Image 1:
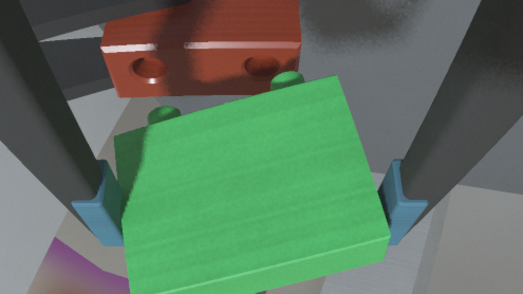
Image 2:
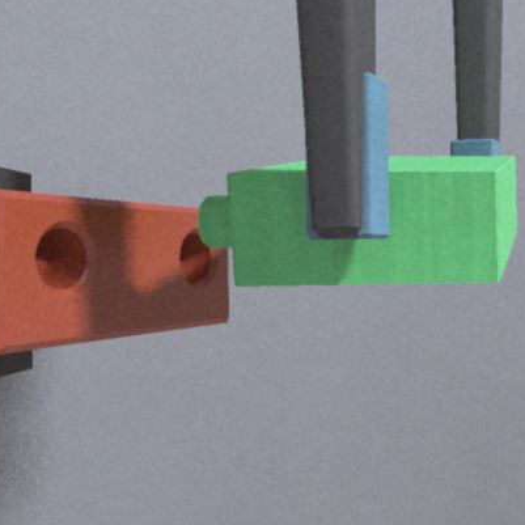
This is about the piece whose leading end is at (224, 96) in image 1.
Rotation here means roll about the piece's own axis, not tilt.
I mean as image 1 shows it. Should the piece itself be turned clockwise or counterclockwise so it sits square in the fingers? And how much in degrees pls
10° clockwise

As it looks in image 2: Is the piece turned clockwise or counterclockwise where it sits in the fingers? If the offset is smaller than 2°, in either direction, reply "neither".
Counterclockwise

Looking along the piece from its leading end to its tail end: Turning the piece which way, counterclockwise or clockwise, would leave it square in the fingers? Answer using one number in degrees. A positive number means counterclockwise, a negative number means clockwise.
10
